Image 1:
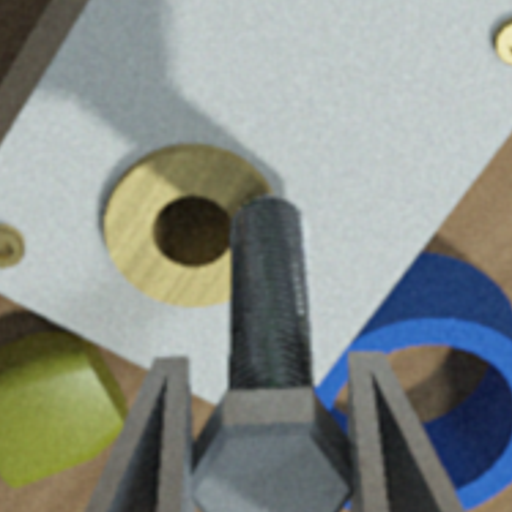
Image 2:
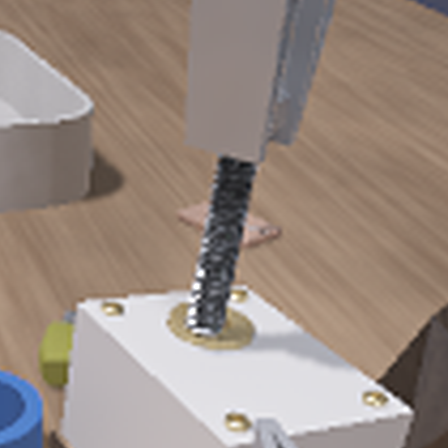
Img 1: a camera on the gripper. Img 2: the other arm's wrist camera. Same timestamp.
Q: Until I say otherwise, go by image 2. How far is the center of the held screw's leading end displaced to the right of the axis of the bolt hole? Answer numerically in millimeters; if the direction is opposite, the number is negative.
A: -1.4

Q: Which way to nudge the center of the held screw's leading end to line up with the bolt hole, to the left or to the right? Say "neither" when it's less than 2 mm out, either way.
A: neither

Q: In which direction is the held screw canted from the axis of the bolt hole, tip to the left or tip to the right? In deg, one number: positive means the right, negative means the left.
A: 0

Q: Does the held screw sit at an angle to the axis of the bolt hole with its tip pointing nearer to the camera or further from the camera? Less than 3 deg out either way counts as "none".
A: none

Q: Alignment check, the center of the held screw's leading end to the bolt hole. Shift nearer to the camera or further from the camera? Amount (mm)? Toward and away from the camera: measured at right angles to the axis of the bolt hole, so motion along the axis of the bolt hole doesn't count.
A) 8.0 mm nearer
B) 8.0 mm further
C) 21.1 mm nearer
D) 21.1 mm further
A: B

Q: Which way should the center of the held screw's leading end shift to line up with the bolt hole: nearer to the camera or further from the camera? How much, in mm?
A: 8.0 mm further
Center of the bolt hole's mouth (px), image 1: [192, 231]
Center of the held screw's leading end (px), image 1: [269, 227]
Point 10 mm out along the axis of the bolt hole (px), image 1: [190, 277]
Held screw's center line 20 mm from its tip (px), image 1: [270, 323]
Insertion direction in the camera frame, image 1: [-0.04, -0.53, 0.85]
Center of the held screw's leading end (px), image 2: [204, 326]
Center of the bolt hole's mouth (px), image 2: [211, 320]
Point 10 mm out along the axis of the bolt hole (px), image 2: [220, 276]
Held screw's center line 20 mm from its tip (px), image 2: [223, 233]
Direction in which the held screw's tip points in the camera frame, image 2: [-0.14, 0.85, 0.52]
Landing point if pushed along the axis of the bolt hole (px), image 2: [202, 335]
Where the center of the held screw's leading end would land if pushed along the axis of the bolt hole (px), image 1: [269, 218]

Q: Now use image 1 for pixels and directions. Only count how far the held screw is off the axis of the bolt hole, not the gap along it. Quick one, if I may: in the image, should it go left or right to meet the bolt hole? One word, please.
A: left

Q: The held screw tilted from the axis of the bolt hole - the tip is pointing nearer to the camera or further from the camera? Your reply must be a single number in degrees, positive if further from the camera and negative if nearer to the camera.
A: 0
